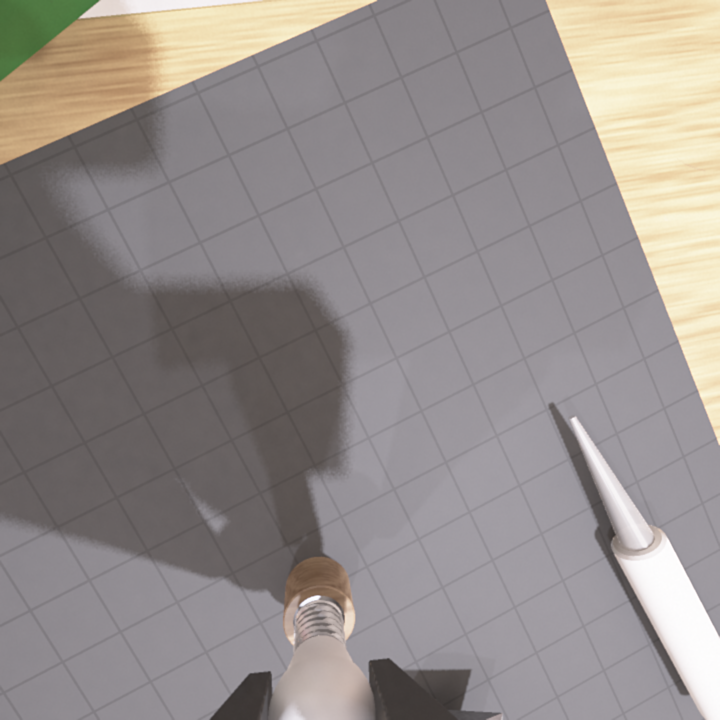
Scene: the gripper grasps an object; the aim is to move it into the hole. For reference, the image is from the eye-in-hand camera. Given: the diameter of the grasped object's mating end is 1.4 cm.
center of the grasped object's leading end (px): [318, 619]
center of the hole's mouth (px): [319, 620]
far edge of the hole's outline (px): [320, 645]
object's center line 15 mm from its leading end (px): [320, 662]
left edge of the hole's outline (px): [293, 623]
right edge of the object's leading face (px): [342, 617]
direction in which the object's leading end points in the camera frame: [-0.11, -0.18, 0.98]
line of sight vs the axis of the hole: 34 deg
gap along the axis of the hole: 3.1 mm
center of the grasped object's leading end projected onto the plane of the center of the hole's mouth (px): [318, 612]
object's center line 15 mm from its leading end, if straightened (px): [320, 657]

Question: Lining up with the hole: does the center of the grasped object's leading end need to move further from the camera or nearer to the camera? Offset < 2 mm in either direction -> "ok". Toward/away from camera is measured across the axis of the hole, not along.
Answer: further

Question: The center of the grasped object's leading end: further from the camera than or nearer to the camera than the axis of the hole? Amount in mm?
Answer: nearer, 2.5 mm

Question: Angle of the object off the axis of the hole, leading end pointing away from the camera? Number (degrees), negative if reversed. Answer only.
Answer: -6

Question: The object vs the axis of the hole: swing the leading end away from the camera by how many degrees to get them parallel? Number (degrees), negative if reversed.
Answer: 6
